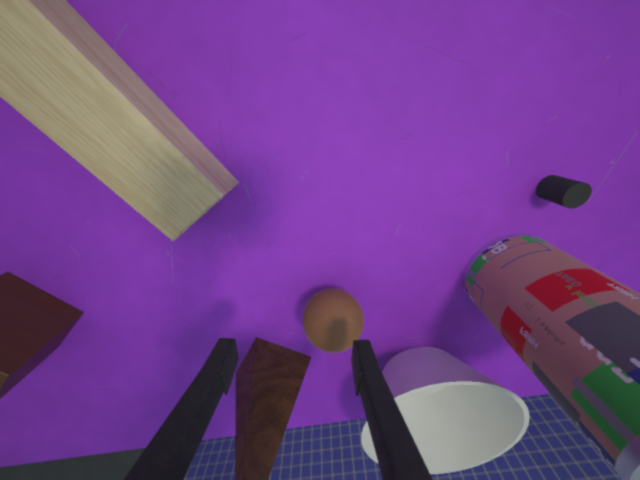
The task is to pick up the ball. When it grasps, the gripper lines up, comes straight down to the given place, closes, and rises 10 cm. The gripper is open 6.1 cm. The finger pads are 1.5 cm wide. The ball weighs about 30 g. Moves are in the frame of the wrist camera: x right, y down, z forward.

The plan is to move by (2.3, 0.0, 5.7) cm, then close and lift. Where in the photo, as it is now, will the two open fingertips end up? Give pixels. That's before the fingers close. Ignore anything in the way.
(292, 316) and (372, 317)

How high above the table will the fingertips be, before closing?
2.0 cm

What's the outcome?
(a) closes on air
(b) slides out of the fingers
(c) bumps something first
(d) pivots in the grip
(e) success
e

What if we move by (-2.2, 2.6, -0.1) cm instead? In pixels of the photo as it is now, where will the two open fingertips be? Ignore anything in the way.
(195, 399) and (311, 400)

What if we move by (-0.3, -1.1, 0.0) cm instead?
(232, 328) and (346, 330)
